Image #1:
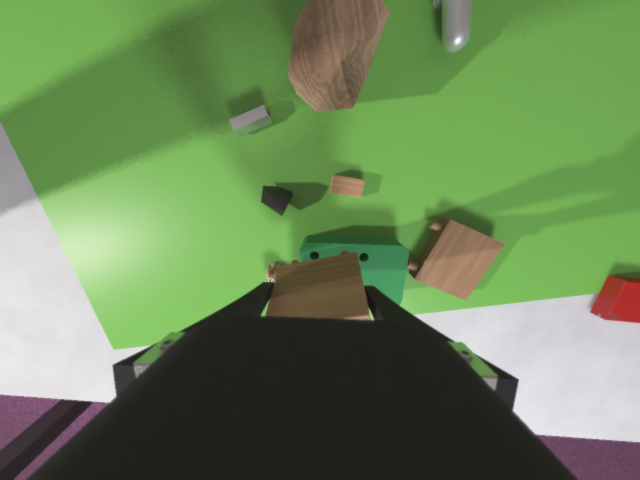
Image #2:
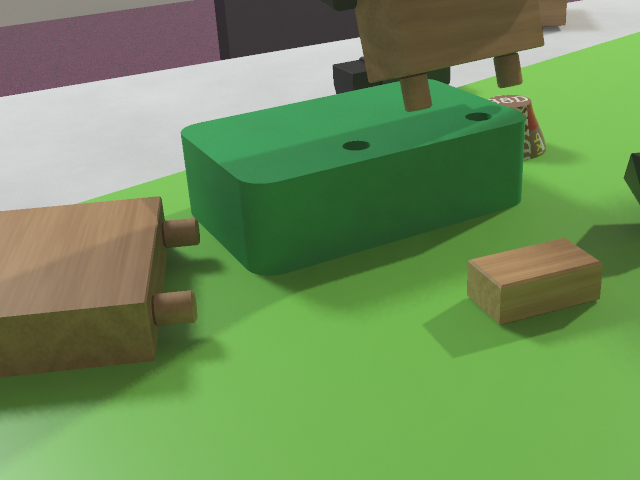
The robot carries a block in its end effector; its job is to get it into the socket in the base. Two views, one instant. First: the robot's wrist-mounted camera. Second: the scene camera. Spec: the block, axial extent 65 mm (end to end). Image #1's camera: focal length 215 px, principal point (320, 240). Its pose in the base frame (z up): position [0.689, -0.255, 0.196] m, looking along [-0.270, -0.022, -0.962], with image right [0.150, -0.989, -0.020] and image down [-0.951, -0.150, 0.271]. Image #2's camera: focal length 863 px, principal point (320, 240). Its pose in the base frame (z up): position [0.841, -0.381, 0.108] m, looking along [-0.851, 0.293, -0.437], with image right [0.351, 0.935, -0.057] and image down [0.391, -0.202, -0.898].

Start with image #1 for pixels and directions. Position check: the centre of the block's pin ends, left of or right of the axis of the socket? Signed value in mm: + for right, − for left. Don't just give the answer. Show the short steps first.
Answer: Leading end at (319, 258), socket at (339, 256)
Gap along the axis ≈ 6.8 mm
Pushed straight in, it lands at (319, 255)
Its miss has a component of 19.3 px left
Scale that way ≈ 1.19 px/mm
Offset = 19.3 / 1.19 = 16.2 mm
Answer: -16.2
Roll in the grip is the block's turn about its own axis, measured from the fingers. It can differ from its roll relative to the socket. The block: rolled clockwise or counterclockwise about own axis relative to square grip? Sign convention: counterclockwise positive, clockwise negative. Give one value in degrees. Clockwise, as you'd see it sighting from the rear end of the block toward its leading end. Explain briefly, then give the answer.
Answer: Across its leading end, its midline runs from (290, 263) to (349, 253)
Square in the fingers, that would run from (289, 257) to (349, 259)
So it's rolled about 16° counterclockwise
Answer: 16
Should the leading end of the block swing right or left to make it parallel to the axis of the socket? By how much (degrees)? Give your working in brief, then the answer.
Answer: Leading end at (319, 258)
50 mm back along its center line: (317, 309)
If it were straight, that would be at (317, 288)
The difference has a component of 1.9 px left
At about 1.66 px/mm, that's 1.9 / 1.66 = 1.1 mm
Its rear end leans asin(1.1 / 50) = 1° that way, so its leading end points right
Answer: Left, 1°
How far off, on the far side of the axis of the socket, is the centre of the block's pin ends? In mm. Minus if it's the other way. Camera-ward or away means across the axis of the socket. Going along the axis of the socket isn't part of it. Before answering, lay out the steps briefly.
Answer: Image #1: leading end at (319, 258), socket at (339, 256)
Image #2: leading end at (467, 97), socket at (419, 130)
Let g be the gap along the axis, d the offset away from image #1's camera, and s the offset to the right in image #1
s ≈ -16.2 mm
In image #1 it looks -1.3 mm out along the axis: 0.35 g + 0.93 d + 0.12 s = -1.3
In image #2 it looks 9.2 mm out along the axis: 0.95 g + 0.25 d - 0.21 s = 9.2
Solving: g = 6.6 mm, d = -1.8 mm
Answer: -1.8
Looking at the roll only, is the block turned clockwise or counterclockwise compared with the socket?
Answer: Counterclockwise
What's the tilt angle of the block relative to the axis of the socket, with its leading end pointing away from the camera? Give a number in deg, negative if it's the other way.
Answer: -18
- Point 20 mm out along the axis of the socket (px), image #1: (340, 265)
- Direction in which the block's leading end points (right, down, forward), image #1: [0.02, -0.55, 0.83]
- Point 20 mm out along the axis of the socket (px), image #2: (419, 61)
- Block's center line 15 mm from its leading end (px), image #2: (458, 45)
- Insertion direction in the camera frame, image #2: [0.06, 0.90, 0.44]
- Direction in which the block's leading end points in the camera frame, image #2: [0.20, 0.96, 0.17]
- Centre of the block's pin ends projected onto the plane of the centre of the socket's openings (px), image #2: (466, 119)
